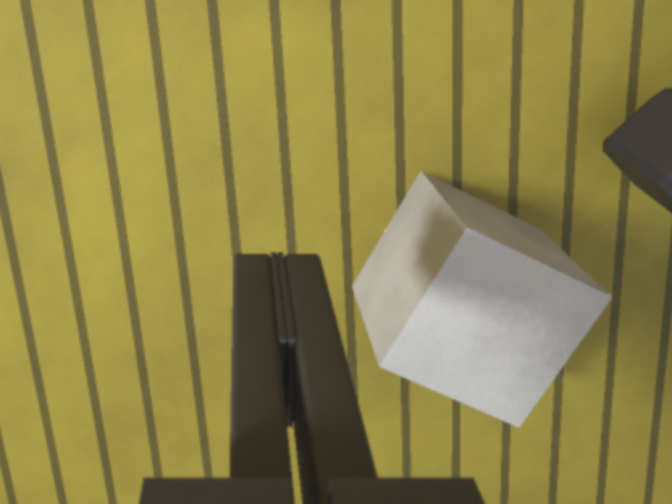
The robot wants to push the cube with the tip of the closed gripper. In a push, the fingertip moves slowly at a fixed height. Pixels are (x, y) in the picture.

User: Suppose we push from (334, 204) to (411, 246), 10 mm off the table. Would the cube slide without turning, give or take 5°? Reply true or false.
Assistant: true
